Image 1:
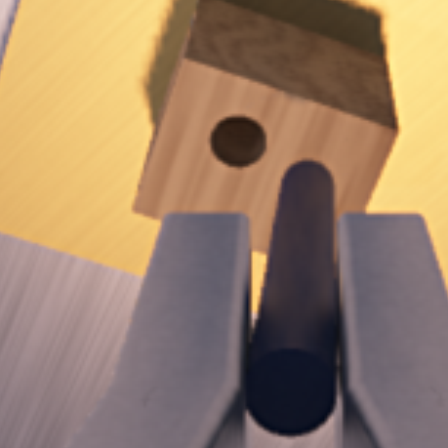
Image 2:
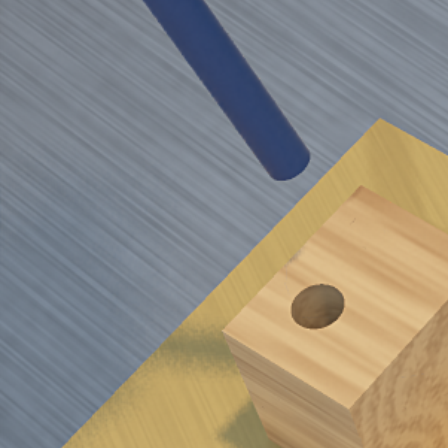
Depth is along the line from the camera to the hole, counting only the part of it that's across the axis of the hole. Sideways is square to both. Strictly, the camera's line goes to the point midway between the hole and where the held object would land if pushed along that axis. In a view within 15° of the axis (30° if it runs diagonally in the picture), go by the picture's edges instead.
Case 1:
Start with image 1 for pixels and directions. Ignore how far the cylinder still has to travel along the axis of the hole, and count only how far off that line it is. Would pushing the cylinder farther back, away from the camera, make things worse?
No

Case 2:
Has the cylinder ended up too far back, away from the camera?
No

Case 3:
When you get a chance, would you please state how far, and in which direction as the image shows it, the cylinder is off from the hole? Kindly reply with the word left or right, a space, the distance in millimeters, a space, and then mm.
right 9.4 mm

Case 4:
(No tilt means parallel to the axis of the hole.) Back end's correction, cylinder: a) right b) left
a

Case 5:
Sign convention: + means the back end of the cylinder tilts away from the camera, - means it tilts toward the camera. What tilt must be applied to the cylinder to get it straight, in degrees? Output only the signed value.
+14

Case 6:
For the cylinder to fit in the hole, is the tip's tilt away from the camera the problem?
Yes
